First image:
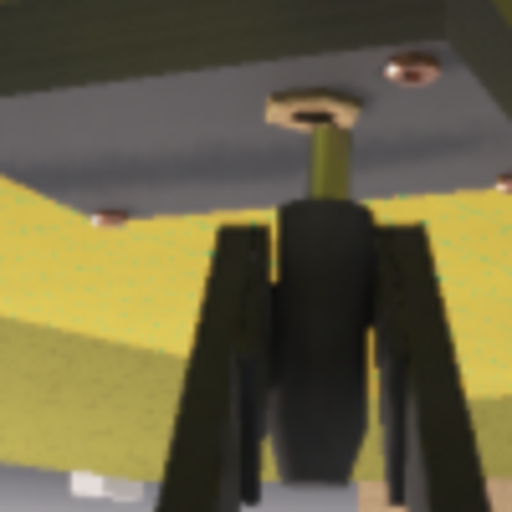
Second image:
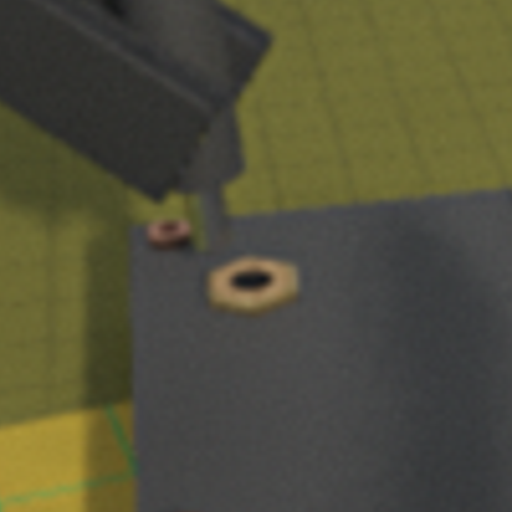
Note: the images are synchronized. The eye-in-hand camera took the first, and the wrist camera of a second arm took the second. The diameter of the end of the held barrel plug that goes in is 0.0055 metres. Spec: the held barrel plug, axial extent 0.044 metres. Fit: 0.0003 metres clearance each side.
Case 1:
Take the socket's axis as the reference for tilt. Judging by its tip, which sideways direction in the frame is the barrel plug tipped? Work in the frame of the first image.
Right

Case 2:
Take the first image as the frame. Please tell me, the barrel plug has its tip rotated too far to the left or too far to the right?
Too far to the right.

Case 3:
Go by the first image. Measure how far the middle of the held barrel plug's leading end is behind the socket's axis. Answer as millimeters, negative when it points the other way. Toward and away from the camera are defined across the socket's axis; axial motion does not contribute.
-6

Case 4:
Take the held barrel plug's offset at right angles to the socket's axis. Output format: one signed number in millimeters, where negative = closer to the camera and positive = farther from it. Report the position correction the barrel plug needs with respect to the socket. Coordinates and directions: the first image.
6

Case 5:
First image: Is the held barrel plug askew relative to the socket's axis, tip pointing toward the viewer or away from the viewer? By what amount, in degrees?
4 degrees away

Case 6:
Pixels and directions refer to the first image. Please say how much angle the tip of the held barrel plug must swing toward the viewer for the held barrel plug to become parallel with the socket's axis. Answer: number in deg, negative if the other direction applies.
+4

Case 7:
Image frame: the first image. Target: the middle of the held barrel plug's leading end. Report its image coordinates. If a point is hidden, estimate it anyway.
[330, 128]

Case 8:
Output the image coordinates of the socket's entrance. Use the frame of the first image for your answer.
[313, 116]

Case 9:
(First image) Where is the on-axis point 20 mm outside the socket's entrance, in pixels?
[310, 270]

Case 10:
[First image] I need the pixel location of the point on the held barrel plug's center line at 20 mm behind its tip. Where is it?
[323, 286]

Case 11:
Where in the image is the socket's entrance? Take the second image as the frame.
[251, 280]

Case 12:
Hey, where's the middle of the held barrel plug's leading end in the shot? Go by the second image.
[213, 245]

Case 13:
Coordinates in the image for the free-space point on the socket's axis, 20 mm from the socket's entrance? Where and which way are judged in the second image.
[238, 142]

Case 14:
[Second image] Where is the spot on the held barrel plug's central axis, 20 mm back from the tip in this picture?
[188, 109]

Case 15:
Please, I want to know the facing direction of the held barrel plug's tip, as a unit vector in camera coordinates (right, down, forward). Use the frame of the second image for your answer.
[0.15, 0.90, 0.41]

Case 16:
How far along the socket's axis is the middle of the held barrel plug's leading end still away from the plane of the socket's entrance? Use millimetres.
3 mm

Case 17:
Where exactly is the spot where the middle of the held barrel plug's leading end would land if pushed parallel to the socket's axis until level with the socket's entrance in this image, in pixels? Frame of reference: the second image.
[215, 268]

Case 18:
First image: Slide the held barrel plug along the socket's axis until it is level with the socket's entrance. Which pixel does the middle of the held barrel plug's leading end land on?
[330, 102]

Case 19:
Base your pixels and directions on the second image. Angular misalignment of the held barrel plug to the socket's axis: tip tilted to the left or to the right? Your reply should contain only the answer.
Right

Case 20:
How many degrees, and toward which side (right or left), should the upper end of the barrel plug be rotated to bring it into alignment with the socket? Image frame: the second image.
4° to the right
